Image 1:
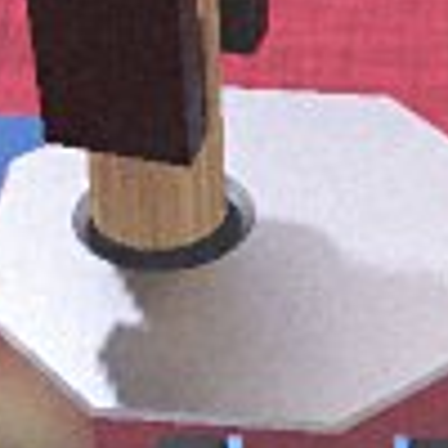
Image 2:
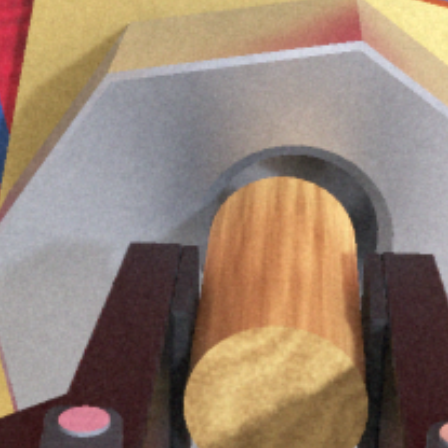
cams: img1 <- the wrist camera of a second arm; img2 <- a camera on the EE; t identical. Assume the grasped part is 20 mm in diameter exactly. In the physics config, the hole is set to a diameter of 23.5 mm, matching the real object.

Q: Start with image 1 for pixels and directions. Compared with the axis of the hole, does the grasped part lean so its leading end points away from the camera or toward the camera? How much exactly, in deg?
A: 0°

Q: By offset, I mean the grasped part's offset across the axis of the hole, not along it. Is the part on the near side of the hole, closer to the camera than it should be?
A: Yes

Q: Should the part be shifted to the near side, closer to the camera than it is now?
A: No
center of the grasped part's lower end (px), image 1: (159, 208)
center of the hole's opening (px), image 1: (163, 215)
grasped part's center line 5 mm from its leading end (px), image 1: (157, 181)
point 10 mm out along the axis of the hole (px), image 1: (160, 160)
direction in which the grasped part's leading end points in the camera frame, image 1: [0.00, 0.77, 0.64]
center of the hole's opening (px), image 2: (293, 240)
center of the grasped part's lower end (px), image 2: (282, 245)
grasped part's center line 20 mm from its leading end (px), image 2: (279, 309)
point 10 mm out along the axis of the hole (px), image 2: (293, 269)
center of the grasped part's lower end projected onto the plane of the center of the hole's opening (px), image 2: (282, 239)
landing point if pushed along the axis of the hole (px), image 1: (159, 221)
